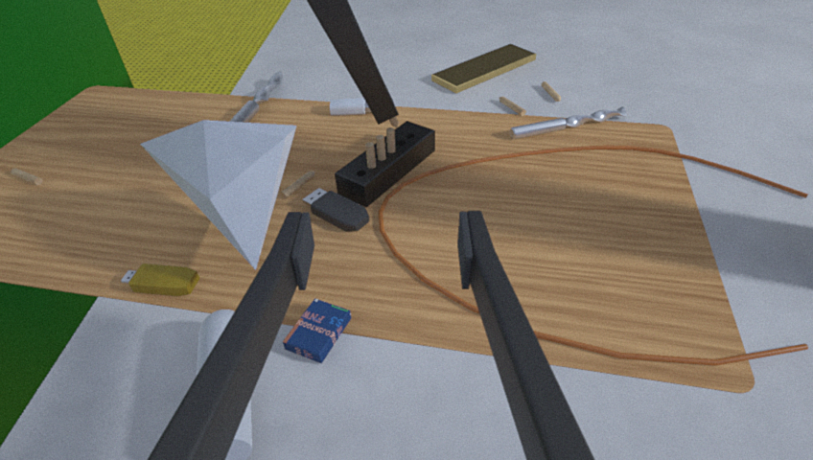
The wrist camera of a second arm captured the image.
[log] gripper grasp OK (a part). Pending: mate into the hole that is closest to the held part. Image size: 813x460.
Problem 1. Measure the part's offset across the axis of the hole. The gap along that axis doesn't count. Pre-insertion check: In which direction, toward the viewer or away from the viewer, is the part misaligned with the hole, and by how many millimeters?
Away from the viewer, 3 mm
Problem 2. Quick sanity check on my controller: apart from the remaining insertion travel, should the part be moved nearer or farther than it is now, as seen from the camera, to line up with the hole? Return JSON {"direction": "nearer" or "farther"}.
{"direction": "nearer"}
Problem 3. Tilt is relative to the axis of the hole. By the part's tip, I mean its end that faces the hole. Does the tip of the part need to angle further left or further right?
Further left
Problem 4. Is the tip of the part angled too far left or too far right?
Too far right
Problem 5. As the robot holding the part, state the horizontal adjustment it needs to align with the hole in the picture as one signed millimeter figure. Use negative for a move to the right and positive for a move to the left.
-2 mm
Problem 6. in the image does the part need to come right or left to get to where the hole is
right
